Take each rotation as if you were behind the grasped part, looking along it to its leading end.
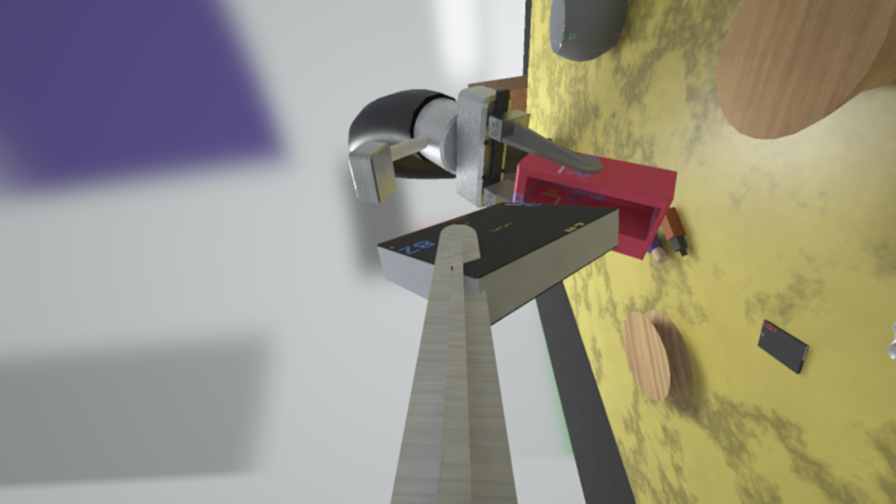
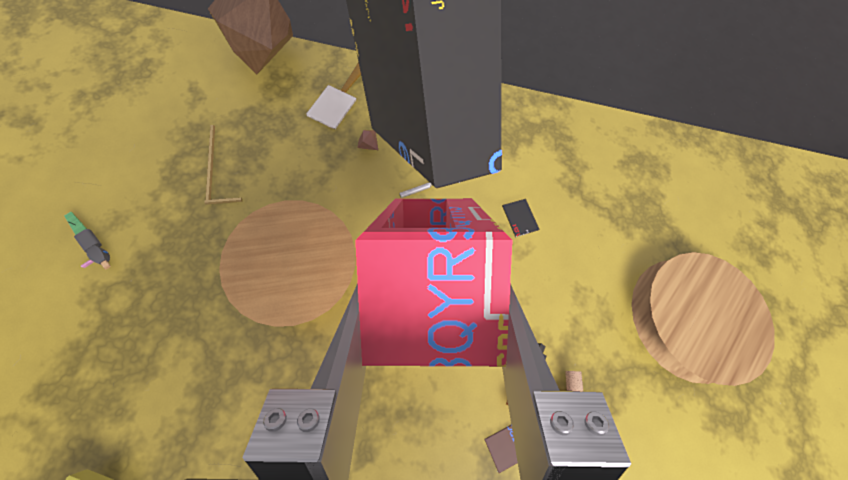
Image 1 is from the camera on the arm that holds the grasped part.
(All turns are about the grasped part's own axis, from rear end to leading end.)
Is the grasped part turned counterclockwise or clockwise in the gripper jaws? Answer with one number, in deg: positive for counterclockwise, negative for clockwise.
+21
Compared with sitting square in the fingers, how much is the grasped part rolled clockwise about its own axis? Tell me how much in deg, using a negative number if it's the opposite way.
-21
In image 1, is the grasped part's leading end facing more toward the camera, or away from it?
Away
